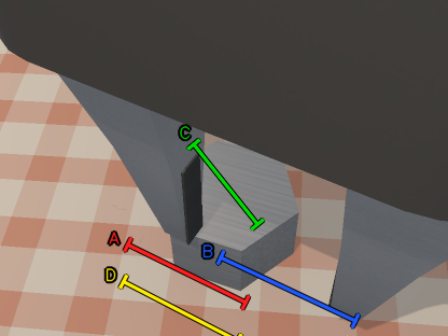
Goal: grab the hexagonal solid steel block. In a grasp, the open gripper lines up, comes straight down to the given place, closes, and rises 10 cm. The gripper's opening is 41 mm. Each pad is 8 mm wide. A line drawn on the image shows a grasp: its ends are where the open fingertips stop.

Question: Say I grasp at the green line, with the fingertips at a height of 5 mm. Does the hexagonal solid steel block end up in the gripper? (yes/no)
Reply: no
